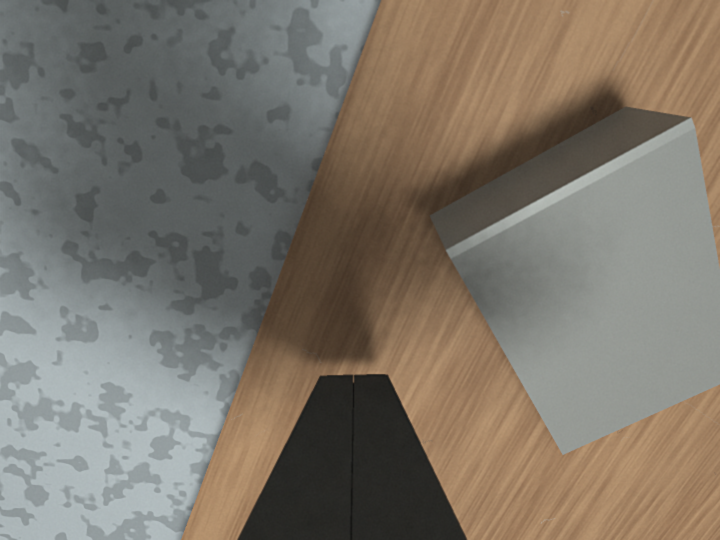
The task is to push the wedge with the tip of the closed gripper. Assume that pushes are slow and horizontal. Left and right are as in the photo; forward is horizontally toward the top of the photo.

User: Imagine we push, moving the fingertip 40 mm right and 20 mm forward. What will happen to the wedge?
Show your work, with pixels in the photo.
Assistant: The push goes from (354, 385) to (534, 304).
In the photo, it goes mostly right.
The center of mass is at (586, 277). Projected to the push's height, it's at (591, 281).
The push's line passes through the center of mass.
Pushing right, through the center of mass, slides it with almost no turn.
Answer: It slides along with almost no turn.

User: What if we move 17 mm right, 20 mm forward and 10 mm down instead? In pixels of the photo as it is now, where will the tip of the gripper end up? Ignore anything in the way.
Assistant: (426, 289)

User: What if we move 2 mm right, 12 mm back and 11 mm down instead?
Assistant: (363, 402)

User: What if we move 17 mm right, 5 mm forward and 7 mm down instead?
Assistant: (424, 349)
